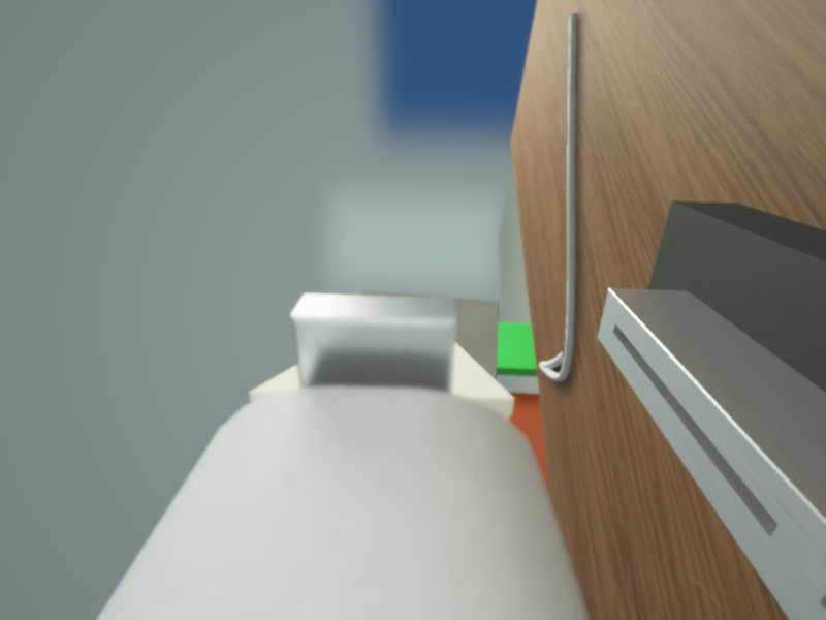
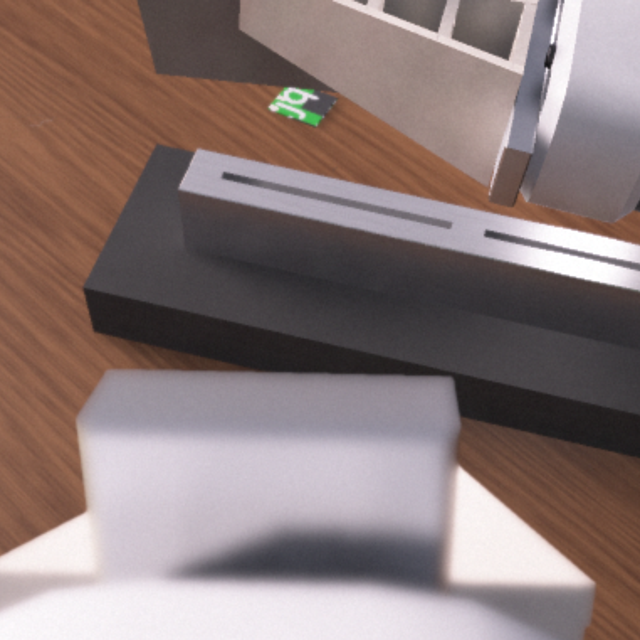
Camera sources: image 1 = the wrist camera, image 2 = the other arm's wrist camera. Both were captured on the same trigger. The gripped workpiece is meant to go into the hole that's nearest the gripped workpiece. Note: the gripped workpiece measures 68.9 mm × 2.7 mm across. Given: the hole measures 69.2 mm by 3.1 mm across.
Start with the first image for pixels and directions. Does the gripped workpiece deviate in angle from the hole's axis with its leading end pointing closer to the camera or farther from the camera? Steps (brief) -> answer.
If it were straight, the gripped workpiece would be seen about 82° from end-on
It's seen about 88° from end-on
Its tail end leans 88 - 82 = 6° farther from the camera, so its leading end points closer to the camera
Answer: closer
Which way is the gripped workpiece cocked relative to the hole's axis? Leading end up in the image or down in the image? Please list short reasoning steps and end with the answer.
Leading end at (496, 356)
10 mm back along its center line: (460, 352)
If it were straight, that would be at (460, 355)
The difference has a component of 2.5 px up in the image
At about 3.65 px/mm, that's 2.5 / 3.65 = 0.7 mm
Its tail end leans asin(0.7 / 10) = 4° that way, so its leading end points down in the image
Answer: down
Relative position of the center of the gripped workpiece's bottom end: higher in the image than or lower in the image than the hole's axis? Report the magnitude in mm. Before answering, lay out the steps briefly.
Leading end at (496, 356), hole at (668, 396)
Gap along the axis ≈ 37.8 mm
Pushed straight in, it lands at (638, 363)
Its miss has a component of 32.1 px up in the image
Scale that way ≈ 4.04 px/mm
Offset = 32.1 / 4.04 = 7.9 mm
Answer: 7.9 mm higher
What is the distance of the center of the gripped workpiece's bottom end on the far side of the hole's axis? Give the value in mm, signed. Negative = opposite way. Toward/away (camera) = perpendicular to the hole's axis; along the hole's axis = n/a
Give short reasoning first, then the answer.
The first image: leading end at (496, 356), hole at (668, 396)
The second image: leading end at (282, 84), hole at (336, 200)
Let g be the gap along the axis, d the offset away from the first image's camera, and s the offset downward in the first image
s ≈ -7.9 mm
In the first image it looks 39.8 mm out along the axis: 0.88 g + 0.47 d + 0.02 s = 39.8
In the second image it looks -16.1 mm across the axis (right is positive): -0.92 d + 0.39 s = -16.1
Solving: g = 37.8 mm, d = 14.2 mm
Answer: 14.2
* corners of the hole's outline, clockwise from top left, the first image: (615, 323), (778, 524), (770, 537), (613, 331)
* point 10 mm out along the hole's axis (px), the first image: (624, 394)
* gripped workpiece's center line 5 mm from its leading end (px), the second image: (280, 67)
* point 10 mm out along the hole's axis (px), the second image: (338, 174)
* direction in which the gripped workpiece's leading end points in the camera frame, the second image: [0.04, 0.57, 0.82]
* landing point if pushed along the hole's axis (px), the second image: (281, 191)
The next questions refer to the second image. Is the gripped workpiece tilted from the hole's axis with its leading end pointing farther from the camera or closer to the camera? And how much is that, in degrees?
1° closer
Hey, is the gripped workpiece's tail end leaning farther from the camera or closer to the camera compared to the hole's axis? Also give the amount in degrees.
1° farther
